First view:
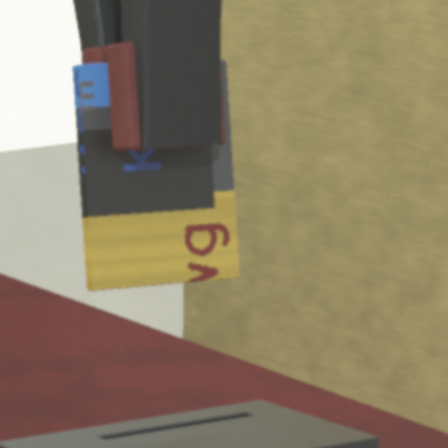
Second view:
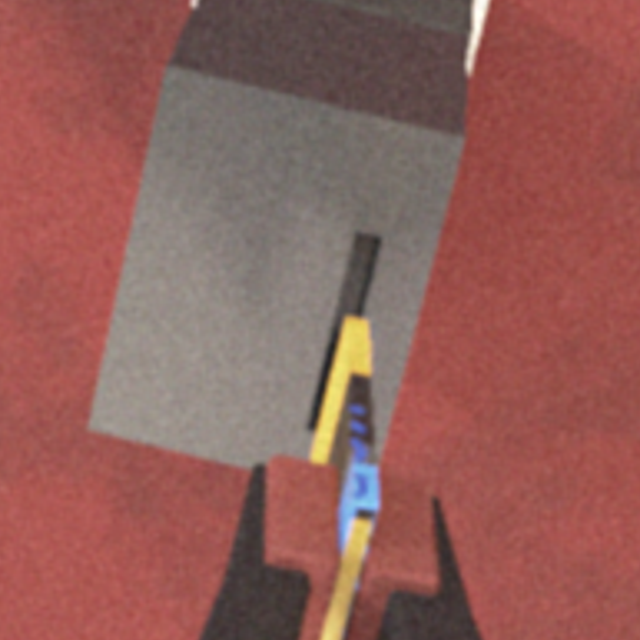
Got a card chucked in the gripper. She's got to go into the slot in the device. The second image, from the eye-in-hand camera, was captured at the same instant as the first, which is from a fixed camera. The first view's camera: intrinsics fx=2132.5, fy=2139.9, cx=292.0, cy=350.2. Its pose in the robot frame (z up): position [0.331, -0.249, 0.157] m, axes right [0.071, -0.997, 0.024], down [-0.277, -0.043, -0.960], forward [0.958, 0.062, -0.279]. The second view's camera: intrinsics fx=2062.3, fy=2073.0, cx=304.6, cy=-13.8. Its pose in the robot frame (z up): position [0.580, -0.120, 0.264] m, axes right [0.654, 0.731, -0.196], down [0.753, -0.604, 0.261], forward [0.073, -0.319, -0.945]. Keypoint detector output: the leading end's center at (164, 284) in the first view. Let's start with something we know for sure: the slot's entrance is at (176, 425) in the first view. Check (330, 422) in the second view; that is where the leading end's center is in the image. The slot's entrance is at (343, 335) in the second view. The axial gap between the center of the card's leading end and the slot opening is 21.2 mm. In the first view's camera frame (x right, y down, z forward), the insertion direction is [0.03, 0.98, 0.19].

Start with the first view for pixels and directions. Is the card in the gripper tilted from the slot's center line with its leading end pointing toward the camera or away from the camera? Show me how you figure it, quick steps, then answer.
If it were straight, the card would be seen about 81° from end-on
It's seen about 87° from end-on
Its back end leans 87 - 81 = 6° away from the camera, so its leading end points toward the camera
Answer: Toward
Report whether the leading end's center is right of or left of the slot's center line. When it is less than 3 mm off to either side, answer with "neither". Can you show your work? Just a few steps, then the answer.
Leading end at (164, 284), slot at (176, 425)
Gap along the axis ≈ 21.2 mm
Pushed straight in, it lands at (171, 426)
Its miss has a component of 5.7 px left
Scale that way ≈ 6.79 px/mm
Offset = 5.7 / 6.79 = 0.8 mm
Answer: neither
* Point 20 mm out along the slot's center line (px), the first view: (170, 291)
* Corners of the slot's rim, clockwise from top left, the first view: (97, 436), (244, 412), (254, 415), (105, 439)
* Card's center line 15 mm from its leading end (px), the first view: (157, 180)
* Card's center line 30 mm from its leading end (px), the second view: (334, 608)
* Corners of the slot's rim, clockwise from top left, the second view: (356, 232), (381, 238), (331, 436), (306, 430)
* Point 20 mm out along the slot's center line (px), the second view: (330, 425)
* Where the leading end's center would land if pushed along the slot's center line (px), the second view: (344, 327)
